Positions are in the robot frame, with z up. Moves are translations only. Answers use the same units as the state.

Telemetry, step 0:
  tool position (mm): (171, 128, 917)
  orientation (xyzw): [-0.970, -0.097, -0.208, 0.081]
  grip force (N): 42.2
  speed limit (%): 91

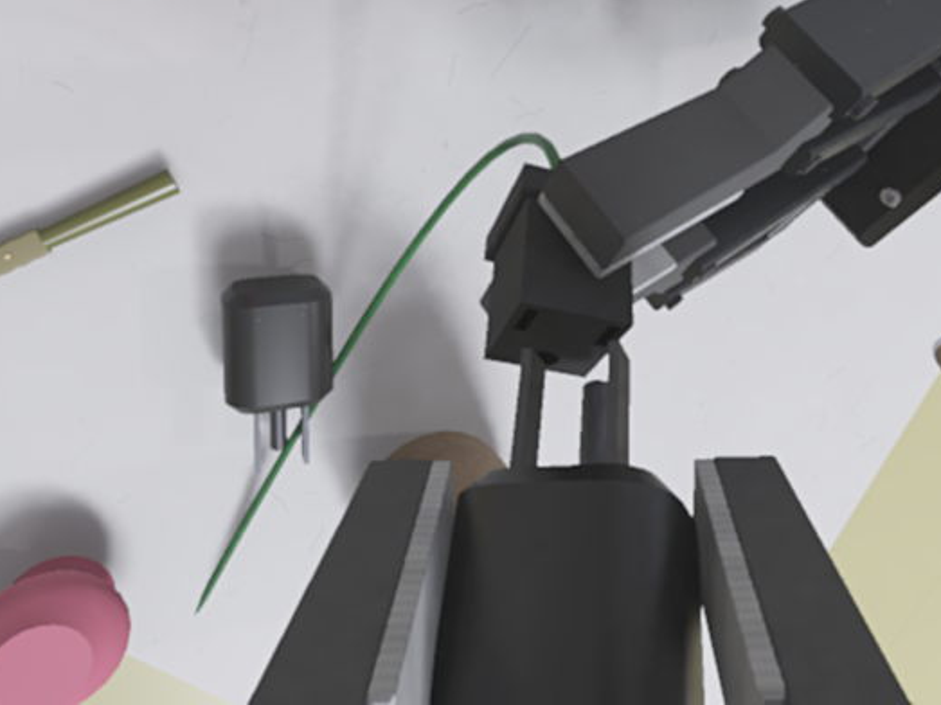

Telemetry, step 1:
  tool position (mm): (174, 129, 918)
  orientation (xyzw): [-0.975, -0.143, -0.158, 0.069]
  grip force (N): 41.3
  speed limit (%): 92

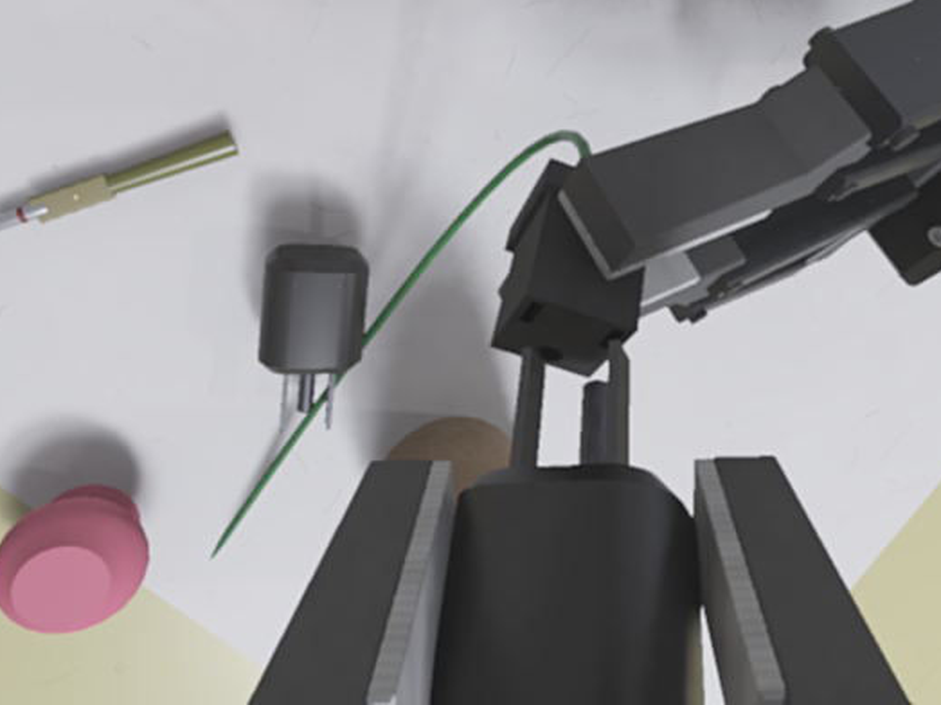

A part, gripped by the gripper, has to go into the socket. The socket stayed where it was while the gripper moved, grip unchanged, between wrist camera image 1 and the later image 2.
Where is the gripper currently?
(174, 129, 918)
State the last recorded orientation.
[-0.975, -0.143, -0.158, 0.069]
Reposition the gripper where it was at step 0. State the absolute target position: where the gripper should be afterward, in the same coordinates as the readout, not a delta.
(171, 128, 917)
